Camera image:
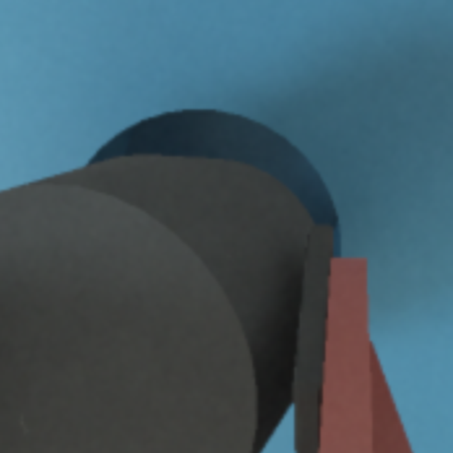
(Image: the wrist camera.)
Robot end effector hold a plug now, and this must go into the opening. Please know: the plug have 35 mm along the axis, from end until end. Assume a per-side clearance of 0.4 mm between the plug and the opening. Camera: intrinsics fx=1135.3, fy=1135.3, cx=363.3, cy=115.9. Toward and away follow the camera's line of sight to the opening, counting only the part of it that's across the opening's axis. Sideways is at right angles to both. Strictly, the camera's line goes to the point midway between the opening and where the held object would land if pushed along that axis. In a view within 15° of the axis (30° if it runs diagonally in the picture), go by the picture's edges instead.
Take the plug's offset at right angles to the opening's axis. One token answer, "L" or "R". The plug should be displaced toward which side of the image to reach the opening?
L

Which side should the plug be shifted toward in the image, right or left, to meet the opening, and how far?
Left, 3 mm

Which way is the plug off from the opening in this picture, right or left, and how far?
Right, 3 mm

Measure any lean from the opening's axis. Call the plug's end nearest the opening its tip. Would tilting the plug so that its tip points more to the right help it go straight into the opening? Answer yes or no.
no

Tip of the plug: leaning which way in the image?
Right
